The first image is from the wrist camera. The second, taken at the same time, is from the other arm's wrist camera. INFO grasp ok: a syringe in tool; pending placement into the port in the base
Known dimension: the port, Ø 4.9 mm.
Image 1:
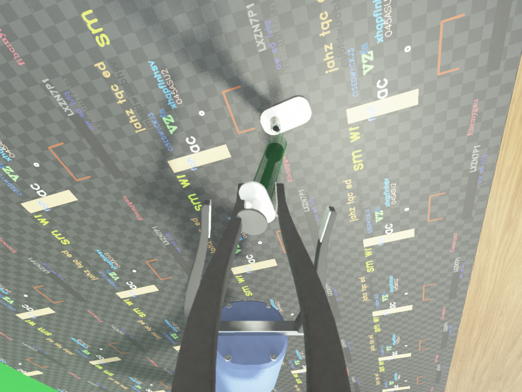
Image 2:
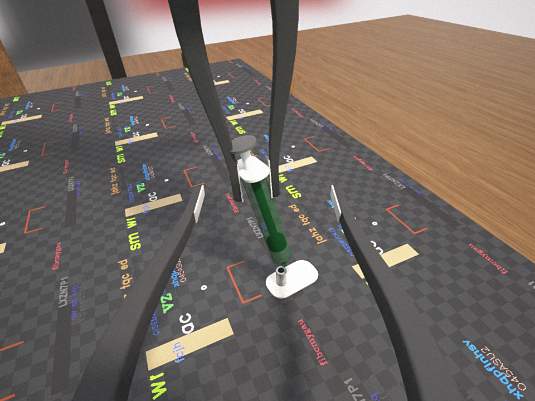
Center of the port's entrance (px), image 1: (275, 128)
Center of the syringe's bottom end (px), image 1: (280, 134)
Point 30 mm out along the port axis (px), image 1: (278, 148)
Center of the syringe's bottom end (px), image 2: (287, 271)
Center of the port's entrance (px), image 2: (281, 270)
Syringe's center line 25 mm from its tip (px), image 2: (278, 247)
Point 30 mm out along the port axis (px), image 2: (280, 240)
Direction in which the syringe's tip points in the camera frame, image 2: [0.26, 0.76, 0.60]
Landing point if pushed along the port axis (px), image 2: (287, 273)
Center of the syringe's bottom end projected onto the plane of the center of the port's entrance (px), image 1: (280, 132)
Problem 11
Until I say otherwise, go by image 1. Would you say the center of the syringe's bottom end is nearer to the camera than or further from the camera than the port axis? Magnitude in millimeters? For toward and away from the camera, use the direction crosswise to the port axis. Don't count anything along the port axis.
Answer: 4 mm further
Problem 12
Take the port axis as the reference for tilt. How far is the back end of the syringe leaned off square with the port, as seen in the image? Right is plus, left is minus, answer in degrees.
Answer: -12°
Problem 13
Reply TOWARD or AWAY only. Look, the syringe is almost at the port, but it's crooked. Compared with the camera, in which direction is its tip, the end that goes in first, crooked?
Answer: AWAY
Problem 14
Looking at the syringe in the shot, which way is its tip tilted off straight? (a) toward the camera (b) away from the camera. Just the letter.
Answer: b
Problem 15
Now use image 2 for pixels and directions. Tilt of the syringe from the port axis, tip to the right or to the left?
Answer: Right
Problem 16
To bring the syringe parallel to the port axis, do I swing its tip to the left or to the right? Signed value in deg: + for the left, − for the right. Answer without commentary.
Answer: 13
